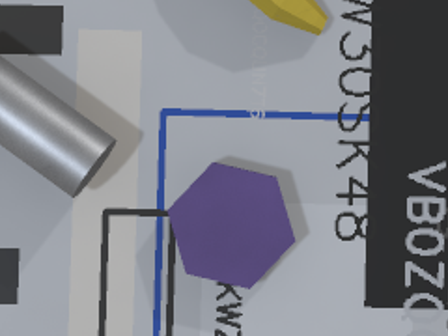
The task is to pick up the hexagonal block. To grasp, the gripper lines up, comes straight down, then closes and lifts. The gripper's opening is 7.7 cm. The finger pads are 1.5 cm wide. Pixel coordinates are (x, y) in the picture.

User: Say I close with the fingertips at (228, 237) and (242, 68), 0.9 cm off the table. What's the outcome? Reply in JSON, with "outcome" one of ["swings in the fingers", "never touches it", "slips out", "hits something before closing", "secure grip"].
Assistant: {"outcome": "hits something before closing"}
